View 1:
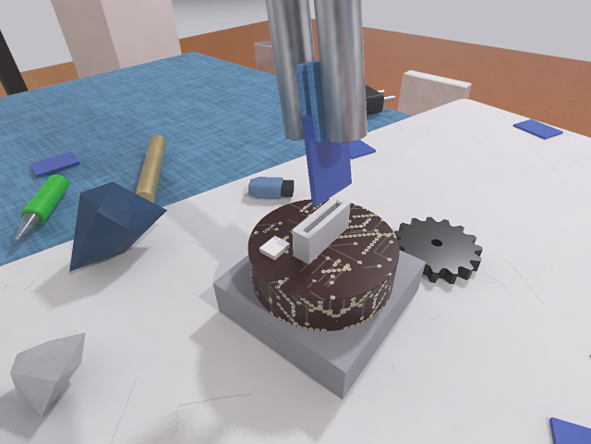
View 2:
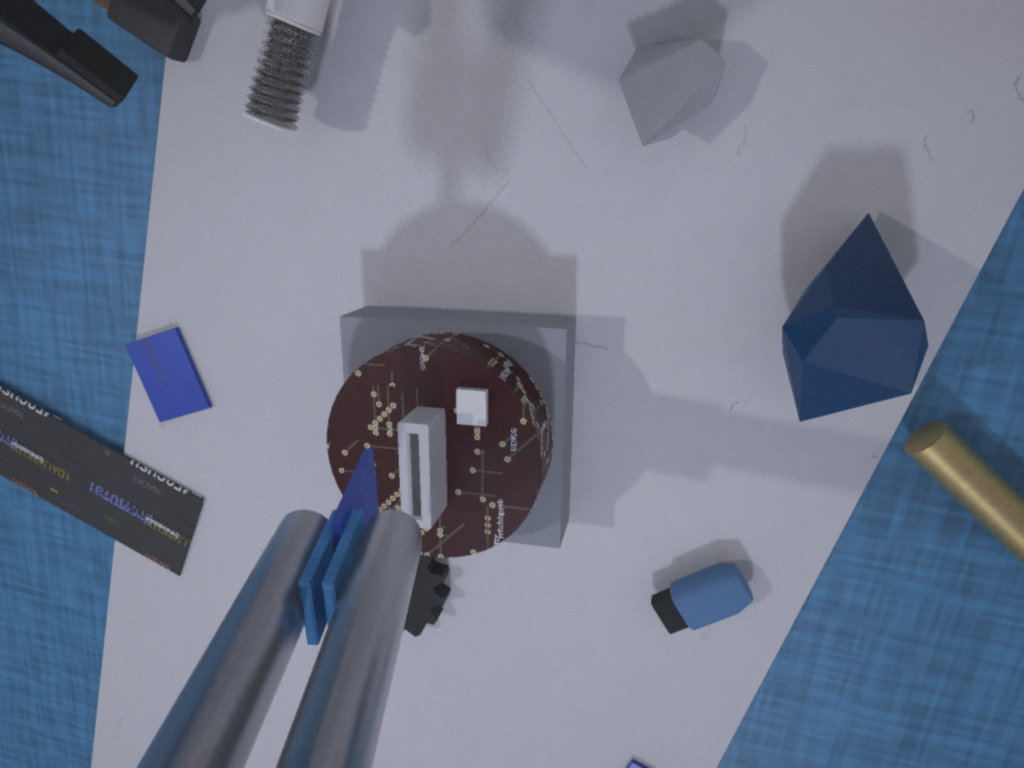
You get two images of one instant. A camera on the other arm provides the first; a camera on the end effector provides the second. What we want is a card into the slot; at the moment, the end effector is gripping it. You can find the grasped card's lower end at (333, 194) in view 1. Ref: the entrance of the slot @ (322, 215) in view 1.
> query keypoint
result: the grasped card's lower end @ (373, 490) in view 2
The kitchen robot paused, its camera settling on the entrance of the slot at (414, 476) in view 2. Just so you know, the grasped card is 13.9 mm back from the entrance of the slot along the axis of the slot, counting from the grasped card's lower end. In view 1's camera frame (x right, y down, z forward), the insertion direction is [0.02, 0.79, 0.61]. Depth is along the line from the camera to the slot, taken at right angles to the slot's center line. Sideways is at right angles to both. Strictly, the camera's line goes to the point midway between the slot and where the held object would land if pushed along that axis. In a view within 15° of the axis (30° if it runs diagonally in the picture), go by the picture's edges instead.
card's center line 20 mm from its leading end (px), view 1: (328, 142)
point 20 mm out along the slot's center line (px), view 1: (324, 174)
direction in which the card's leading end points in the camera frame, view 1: [0.13, 0.89, 0.43]
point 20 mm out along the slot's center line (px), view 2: (384, 510)
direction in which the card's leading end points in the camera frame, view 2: [0.00, -0.37, 0.93]
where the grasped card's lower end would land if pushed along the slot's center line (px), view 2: (394, 468)
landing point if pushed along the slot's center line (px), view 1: (331, 222)

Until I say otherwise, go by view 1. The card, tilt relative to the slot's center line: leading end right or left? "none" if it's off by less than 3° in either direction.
right

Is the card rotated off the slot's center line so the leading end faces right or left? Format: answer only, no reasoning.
right

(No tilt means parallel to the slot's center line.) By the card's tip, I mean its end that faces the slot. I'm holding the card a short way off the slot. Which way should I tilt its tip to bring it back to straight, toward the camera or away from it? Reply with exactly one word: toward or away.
away

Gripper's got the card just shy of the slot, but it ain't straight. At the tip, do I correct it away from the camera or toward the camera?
Away

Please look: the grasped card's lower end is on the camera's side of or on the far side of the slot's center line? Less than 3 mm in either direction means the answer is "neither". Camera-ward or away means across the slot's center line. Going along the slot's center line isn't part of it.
camera's side

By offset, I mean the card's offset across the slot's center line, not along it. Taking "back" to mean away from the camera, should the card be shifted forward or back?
back

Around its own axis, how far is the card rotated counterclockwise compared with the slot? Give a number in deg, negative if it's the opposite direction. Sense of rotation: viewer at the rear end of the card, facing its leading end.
0
